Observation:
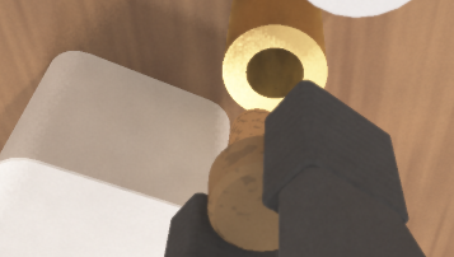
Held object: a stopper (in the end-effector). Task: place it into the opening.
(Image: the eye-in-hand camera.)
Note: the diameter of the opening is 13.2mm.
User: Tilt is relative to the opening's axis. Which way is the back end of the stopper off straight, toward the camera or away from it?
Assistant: Toward the camera, by 8.0°.
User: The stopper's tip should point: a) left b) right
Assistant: b
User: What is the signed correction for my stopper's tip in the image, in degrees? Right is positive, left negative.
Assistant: 5.1°
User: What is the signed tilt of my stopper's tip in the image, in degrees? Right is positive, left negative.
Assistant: -5.1°
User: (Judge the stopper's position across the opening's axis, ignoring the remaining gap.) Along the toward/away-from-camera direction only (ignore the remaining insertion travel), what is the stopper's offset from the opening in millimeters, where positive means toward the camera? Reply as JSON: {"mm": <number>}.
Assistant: {"mm": 3}
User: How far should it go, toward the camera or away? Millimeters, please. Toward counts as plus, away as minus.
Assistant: -3 mm
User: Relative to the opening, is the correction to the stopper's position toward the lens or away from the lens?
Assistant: Away from the lens
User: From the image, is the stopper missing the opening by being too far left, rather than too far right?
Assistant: Yes
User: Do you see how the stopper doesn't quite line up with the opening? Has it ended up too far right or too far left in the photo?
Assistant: It's ended up too far left.
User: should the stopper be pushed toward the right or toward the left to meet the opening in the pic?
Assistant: toward the right
